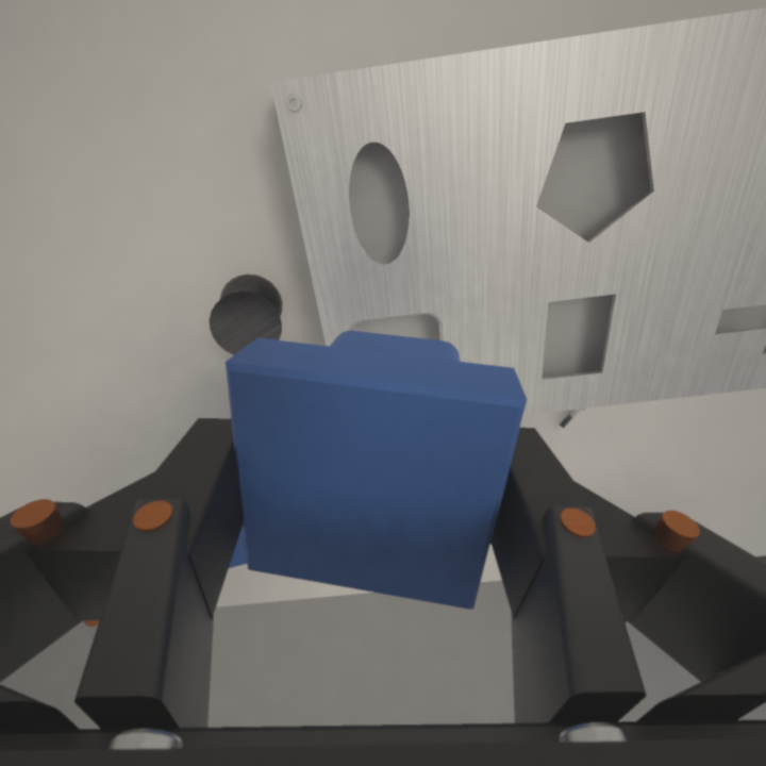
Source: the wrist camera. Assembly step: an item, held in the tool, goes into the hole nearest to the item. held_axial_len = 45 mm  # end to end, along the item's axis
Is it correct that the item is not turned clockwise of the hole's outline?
No

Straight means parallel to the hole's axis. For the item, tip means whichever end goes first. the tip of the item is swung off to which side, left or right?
right

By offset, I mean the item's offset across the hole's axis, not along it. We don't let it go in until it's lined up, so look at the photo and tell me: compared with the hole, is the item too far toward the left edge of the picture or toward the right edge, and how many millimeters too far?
Toward the left edge, 3 mm

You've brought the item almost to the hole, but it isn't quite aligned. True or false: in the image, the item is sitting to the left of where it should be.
True

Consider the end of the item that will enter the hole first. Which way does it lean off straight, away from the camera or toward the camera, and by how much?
Away from the camera, 5°

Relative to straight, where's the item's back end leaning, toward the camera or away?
It's leaning toward the camera.

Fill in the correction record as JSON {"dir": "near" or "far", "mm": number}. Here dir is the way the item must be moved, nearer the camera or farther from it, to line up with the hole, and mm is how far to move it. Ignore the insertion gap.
{"dir": "far", "mm": 12}
